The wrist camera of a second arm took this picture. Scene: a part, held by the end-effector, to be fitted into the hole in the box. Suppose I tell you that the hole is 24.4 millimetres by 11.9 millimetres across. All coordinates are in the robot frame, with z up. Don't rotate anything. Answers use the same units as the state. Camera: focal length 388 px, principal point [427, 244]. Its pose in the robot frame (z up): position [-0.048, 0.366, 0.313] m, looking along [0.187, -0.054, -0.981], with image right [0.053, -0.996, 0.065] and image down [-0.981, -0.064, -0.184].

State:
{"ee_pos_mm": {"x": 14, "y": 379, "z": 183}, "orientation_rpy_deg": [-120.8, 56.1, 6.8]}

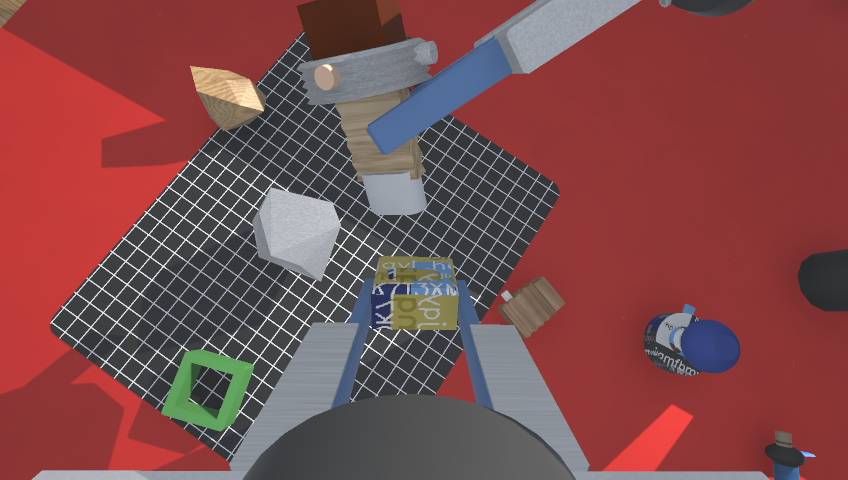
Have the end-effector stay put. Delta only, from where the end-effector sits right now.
{"x": 0, "y": 0, "z": 0}
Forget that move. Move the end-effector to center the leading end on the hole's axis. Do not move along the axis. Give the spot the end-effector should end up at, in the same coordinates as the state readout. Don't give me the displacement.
{"x": 17, "y": 373, "z": 179}
